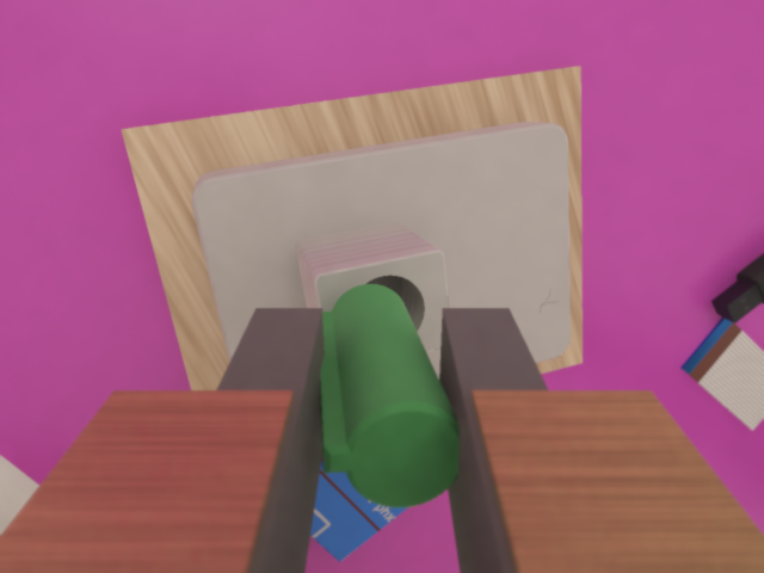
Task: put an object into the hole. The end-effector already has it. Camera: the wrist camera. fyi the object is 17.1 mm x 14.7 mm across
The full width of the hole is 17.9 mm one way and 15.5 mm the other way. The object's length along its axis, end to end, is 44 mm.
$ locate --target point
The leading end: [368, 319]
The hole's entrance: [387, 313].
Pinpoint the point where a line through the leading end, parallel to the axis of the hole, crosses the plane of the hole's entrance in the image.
[366, 315]
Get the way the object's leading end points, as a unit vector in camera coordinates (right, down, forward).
[-0.12, -0.31, 0.94]
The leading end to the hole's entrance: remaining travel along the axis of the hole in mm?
2.2 mm
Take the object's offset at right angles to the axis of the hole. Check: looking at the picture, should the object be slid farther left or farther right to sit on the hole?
Farther right
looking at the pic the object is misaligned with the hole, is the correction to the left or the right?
to the right
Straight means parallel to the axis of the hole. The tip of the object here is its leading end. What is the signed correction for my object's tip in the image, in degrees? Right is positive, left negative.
-8°
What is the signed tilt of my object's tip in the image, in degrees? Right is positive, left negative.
8°
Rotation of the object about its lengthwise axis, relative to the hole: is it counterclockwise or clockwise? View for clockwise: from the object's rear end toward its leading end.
Clockwise
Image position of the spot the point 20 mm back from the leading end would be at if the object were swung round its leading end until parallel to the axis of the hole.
[399, 364]
